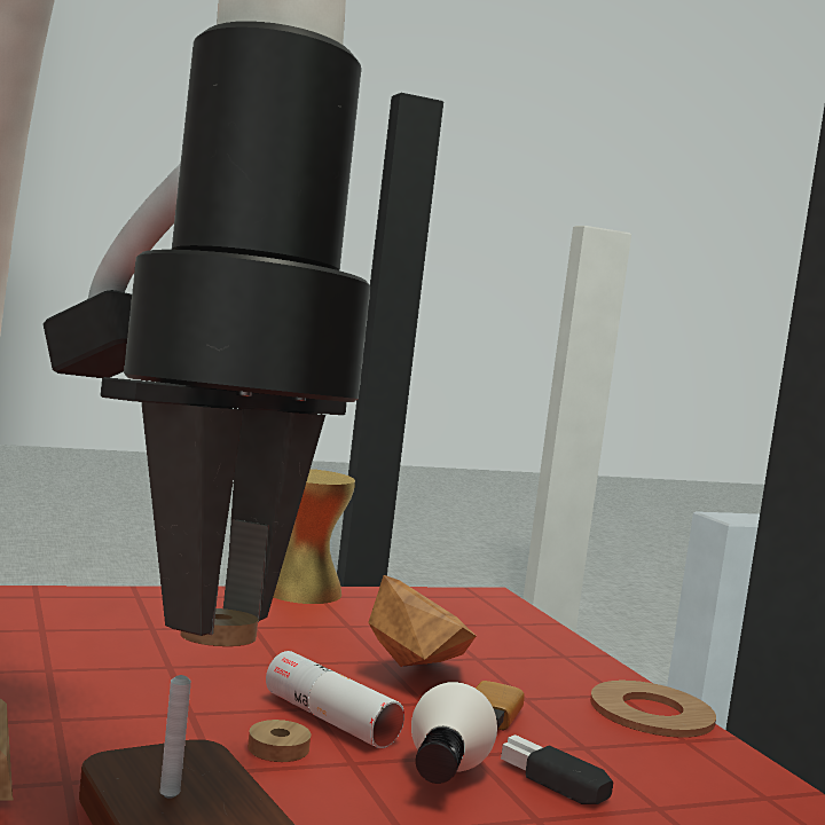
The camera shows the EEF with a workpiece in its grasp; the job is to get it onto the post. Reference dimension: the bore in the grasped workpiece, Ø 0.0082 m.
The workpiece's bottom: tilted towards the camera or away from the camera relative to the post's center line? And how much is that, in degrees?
5° towards
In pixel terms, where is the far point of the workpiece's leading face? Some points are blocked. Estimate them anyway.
(218,628)
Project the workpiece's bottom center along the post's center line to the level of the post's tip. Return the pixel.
(214,676)
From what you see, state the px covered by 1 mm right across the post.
3.0
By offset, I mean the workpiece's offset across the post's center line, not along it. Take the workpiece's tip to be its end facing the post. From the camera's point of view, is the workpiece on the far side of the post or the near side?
The far side
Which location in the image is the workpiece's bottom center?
(218,637)
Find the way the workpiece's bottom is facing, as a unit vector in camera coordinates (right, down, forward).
[-0.11, 0.99, 0.01]
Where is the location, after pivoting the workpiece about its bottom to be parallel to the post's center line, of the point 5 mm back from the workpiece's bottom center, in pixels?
(219,623)
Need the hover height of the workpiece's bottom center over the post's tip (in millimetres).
14.2
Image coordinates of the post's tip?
(181,677)
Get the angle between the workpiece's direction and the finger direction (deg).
0
